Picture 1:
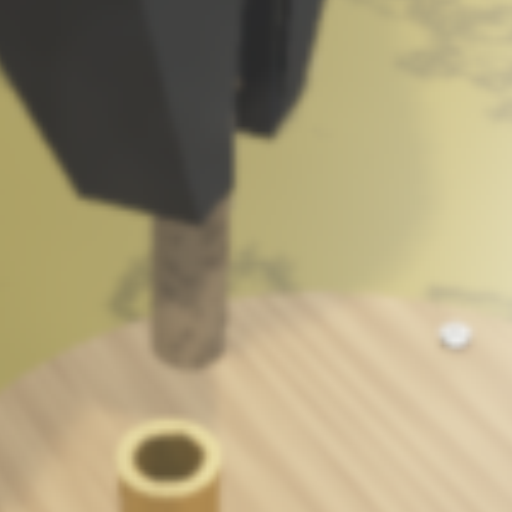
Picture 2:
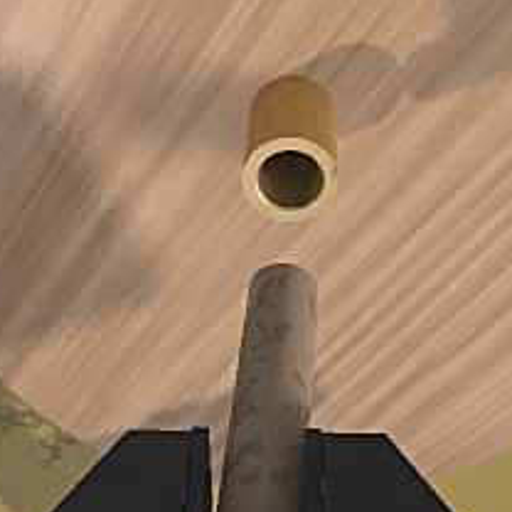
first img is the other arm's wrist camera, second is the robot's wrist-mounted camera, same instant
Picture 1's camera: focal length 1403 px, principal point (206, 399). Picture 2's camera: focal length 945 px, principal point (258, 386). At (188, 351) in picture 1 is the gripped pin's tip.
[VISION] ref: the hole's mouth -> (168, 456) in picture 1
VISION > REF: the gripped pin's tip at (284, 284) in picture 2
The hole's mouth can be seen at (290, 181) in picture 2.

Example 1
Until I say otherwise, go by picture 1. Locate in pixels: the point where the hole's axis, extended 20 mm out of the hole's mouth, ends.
(164, 325)
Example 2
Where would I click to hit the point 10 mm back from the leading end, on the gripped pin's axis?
(189, 281)
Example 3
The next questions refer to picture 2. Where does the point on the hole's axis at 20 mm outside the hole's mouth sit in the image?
(285, 277)
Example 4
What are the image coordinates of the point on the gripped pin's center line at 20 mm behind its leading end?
(270, 412)
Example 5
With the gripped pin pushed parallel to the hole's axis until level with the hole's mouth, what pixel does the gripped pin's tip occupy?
(288, 200)
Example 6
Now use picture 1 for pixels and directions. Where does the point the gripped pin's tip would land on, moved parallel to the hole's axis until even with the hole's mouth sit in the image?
(190, 464)
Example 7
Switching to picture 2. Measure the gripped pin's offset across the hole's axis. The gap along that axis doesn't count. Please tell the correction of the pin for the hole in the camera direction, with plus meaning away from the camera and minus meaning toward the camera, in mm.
-3 mm
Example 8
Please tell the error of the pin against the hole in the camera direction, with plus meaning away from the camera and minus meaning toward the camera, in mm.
+3 mm
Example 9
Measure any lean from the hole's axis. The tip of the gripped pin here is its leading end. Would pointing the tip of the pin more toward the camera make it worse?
Yes
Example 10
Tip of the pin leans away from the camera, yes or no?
No
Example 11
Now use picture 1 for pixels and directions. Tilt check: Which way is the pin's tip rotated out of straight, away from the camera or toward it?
The tip is rotated 3° away from the camera.
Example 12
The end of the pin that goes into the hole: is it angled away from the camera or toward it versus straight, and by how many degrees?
Away from the camera, 3°
